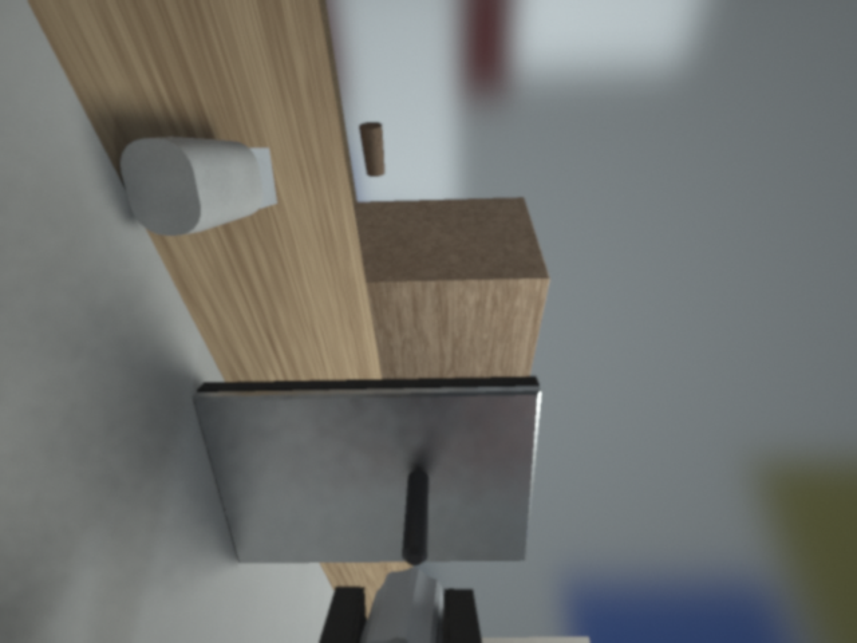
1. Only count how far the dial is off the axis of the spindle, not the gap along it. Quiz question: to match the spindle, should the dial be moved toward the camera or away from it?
Toward it
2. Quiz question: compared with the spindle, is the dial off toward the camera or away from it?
Away from it
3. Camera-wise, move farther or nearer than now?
Nearer
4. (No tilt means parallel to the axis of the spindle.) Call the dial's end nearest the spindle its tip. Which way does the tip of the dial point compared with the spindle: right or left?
Right
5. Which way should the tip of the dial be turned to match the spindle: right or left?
Left
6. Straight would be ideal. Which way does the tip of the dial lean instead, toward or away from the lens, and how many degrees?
Away from the lens, 20°
